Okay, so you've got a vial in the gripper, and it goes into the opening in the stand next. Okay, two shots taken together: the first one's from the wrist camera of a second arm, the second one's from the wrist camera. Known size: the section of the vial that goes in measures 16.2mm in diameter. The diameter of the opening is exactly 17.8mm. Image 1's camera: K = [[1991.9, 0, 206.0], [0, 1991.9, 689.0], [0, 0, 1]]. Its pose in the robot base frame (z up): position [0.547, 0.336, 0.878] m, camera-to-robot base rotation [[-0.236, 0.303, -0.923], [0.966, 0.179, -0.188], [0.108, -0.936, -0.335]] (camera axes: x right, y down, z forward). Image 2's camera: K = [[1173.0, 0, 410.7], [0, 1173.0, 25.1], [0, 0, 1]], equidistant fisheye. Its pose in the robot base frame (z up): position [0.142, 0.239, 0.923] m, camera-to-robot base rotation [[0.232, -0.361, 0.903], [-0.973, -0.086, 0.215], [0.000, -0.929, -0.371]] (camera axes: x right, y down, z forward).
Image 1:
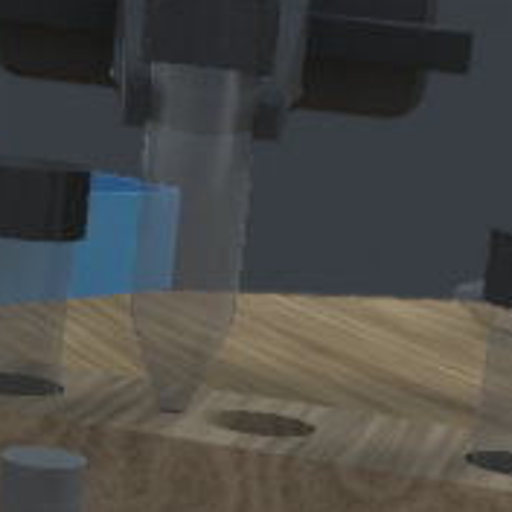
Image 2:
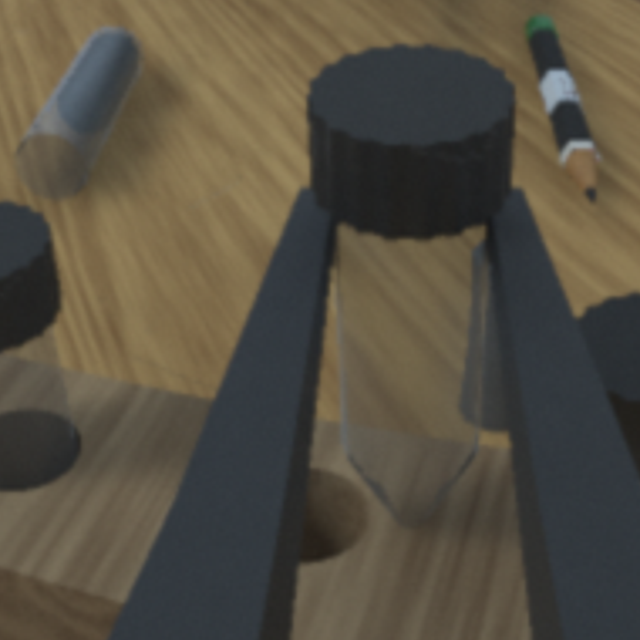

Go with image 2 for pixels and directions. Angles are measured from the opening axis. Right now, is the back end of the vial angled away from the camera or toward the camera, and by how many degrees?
Toward the camera, 4 degrees
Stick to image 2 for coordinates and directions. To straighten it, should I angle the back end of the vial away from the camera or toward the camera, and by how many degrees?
Away from the camera, 4 degrees
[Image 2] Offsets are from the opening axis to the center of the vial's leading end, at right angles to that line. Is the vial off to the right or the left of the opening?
It's off to the right.
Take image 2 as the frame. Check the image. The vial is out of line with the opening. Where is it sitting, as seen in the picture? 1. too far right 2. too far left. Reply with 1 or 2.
1
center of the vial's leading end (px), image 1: (171, 411)
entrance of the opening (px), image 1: (259, 423)
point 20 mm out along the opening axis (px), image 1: (275, 295)
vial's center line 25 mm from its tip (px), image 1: (188, 249)
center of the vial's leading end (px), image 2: (410, 516)
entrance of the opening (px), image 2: (301, 514)
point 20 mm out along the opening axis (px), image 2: (292, 397)
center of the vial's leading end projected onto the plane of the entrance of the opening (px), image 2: (410, 518)
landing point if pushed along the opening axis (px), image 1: (171, 413)
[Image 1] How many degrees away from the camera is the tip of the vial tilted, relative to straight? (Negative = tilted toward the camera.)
-4°
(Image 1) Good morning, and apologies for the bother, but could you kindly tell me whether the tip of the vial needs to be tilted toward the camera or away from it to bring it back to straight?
Away
